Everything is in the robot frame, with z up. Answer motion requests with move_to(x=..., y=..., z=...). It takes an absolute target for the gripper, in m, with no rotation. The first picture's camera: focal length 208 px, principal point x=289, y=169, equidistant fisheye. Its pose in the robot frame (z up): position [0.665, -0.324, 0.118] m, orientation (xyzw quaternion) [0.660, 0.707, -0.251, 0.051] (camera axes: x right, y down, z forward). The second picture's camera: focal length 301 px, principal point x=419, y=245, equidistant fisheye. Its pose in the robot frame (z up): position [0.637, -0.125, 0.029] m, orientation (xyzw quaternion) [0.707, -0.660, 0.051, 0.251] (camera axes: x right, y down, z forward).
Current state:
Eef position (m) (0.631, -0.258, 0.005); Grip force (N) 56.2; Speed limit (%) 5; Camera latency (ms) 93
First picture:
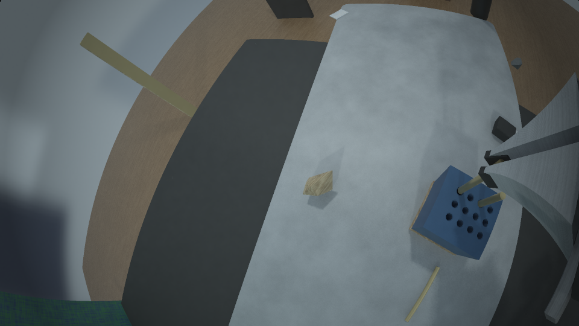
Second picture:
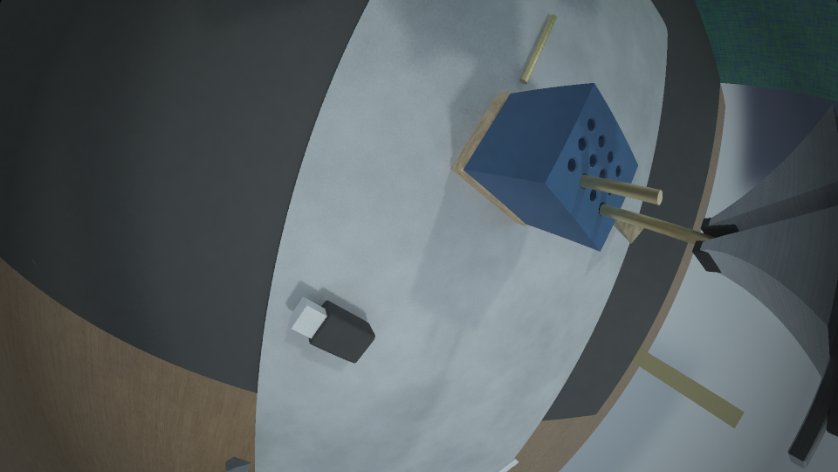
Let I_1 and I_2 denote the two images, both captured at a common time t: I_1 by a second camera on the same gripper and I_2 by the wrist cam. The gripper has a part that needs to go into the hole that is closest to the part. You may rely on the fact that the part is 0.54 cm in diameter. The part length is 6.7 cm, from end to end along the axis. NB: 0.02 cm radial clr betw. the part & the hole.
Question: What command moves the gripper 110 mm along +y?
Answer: move_to(x=0.631, y=-0.148, z=0.005)

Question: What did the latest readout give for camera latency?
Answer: 93 ms
